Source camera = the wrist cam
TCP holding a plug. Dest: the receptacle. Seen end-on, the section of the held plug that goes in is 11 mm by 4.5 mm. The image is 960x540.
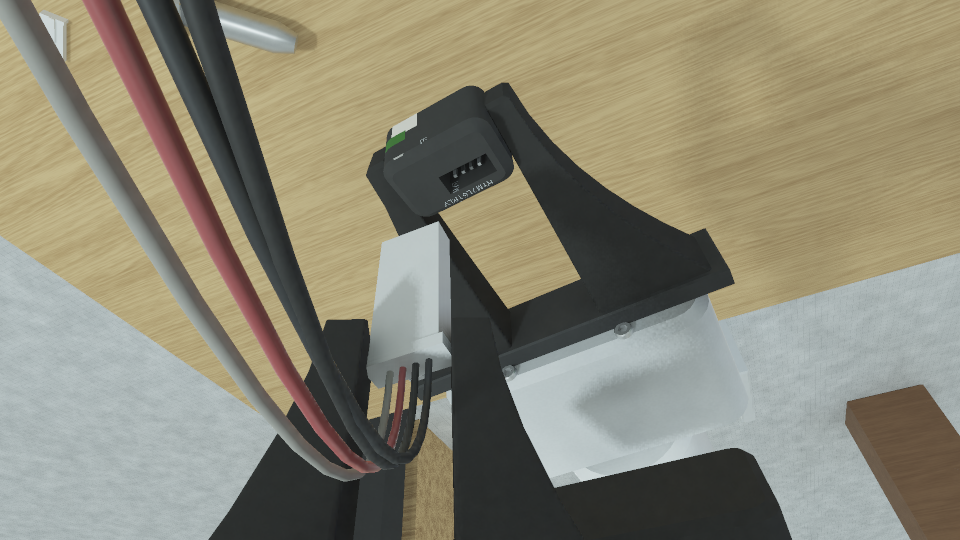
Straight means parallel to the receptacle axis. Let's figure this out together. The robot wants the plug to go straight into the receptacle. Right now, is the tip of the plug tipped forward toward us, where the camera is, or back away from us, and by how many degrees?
Back away from us, 3.4 degrees.
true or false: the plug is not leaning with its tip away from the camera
false
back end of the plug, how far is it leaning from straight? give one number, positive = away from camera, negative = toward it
-3.4°
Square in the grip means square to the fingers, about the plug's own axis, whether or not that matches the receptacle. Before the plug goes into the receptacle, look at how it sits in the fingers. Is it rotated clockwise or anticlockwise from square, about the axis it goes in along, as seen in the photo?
It's rotated anticlockwise from square.
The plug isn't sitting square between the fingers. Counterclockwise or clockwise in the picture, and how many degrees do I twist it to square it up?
Clockwise, 24.6°
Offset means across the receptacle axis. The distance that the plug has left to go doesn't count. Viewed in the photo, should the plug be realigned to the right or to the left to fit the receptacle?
Right
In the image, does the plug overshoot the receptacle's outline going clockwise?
Yes.
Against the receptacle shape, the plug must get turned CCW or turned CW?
CCW
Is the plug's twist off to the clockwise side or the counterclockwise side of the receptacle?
clockwise
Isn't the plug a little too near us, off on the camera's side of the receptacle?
Yes
